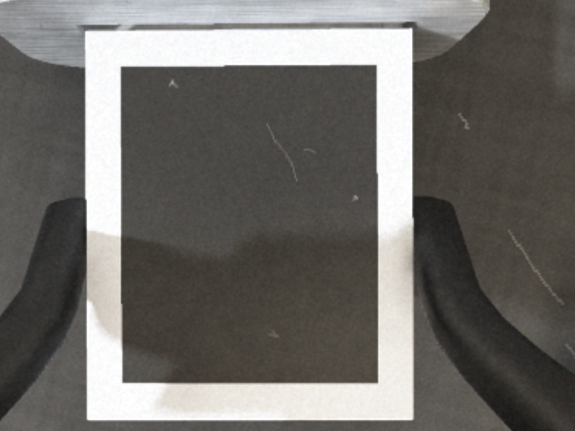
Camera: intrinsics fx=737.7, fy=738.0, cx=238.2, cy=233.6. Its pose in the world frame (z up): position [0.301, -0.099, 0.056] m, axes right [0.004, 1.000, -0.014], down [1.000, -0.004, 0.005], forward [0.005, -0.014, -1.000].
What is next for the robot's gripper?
It's lined up and straight, so push it straight in.
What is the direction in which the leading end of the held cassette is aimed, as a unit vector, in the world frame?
[-1.00, 0.00, 0.00]
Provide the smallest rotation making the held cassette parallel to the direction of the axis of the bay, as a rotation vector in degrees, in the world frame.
[0, 0, 0]
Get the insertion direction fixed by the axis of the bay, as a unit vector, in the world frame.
[-1.00, 0.00, 0.00]
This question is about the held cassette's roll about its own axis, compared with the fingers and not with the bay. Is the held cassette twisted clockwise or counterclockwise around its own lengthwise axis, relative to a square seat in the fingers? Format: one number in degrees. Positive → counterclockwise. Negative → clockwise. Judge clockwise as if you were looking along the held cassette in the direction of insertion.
0
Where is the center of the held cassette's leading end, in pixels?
(248, 37)
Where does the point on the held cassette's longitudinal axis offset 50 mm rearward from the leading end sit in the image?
(249, 389)
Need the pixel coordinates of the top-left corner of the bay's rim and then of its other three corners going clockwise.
(78, 25), (419, 22), (402, 43), (95, 45)
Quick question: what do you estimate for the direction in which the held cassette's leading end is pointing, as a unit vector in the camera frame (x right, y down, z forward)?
[0.00, -1.00, -0.01]
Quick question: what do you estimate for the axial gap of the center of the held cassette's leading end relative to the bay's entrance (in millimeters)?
0 mm
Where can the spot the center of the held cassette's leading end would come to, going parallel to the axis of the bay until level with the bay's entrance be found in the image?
(248, 34)
